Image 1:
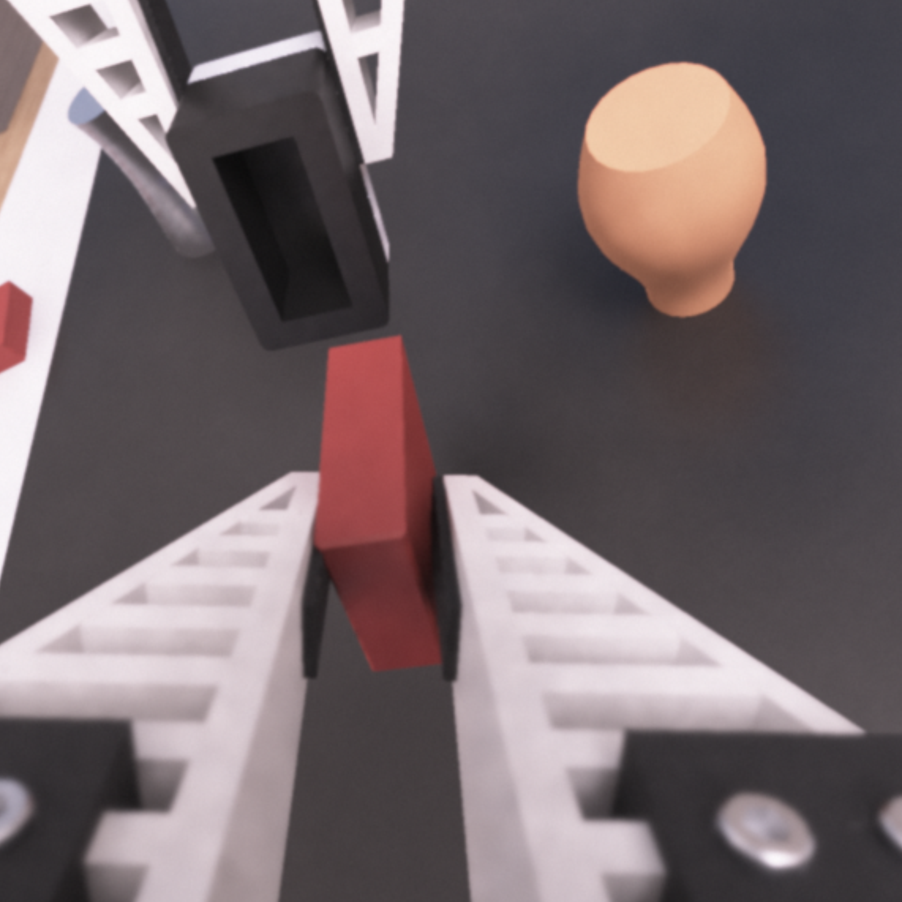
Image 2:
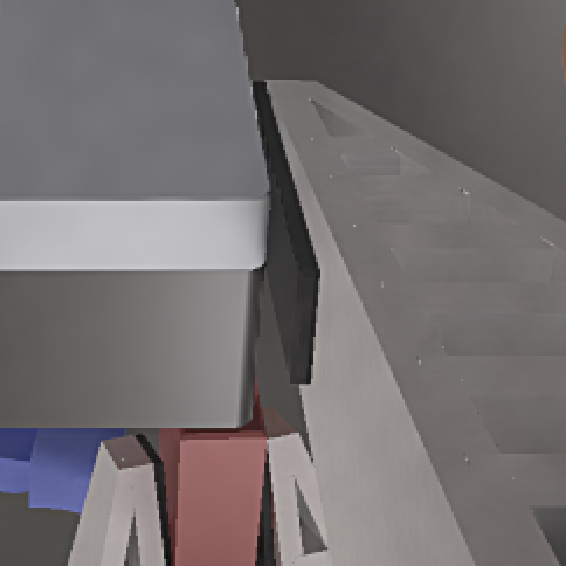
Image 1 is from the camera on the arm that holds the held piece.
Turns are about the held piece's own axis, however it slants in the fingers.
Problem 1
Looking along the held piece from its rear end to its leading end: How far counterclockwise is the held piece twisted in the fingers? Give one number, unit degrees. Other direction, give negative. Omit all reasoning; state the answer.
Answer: 13
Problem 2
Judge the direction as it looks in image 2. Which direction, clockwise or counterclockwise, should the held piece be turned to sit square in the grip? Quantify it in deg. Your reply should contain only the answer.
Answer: Counterclockwise, 13°
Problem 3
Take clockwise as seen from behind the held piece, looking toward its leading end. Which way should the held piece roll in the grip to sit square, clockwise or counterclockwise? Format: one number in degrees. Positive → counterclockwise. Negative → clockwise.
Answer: -13
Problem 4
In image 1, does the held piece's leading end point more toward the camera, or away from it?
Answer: Away
